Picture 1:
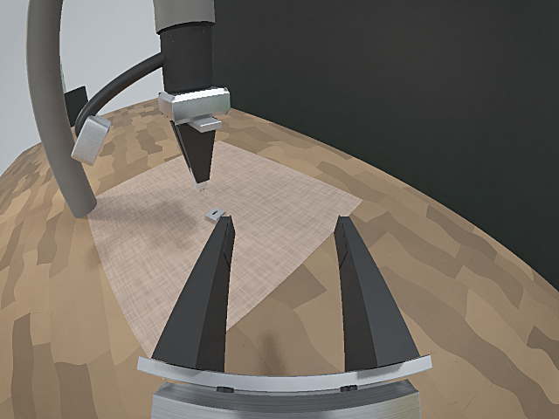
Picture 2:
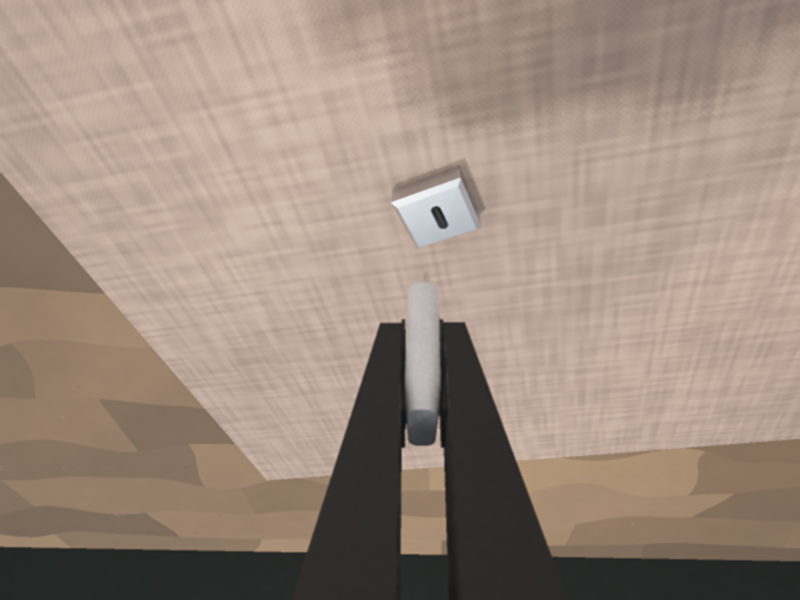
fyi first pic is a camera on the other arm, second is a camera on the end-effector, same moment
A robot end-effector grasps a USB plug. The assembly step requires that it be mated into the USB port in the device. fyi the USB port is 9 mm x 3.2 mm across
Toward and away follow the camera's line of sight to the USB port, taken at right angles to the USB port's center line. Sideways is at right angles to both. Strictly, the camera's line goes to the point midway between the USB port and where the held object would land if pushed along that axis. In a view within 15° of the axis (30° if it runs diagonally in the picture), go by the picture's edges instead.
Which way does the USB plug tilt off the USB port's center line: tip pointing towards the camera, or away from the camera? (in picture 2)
away
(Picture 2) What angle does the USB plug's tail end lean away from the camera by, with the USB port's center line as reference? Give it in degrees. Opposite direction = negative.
-2
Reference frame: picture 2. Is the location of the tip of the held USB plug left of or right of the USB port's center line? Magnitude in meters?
0.0046 m left
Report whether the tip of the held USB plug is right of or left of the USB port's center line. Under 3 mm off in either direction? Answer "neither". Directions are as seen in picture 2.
left
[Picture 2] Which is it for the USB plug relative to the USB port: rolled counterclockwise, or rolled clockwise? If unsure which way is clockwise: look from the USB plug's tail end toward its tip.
clockwise
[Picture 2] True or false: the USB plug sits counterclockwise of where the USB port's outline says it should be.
False.
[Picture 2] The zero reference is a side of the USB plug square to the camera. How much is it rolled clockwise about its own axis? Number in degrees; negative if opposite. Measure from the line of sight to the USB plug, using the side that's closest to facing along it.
0
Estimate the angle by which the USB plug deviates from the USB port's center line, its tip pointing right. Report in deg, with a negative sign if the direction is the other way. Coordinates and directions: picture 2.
+1
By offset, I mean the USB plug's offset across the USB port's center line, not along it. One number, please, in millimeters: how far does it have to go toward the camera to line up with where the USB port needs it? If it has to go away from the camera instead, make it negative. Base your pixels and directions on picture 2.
-11.9 mm
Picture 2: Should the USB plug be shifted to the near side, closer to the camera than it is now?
No
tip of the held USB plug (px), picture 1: [202, 191]
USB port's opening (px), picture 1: [214, 212]
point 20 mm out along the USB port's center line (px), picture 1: [212, 200]
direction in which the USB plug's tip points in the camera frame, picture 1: [0.01, 0.77, 0.63]
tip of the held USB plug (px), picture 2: [423, 284]
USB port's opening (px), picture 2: [439, 217]
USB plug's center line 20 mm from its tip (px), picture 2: [422, 350]
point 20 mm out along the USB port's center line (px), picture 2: [441, 262]
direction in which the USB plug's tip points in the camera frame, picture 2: [0.04, -0.70, 0.72]
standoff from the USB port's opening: 0.0405 m
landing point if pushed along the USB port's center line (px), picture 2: [422, 184]
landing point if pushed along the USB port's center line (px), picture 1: [208, 218]
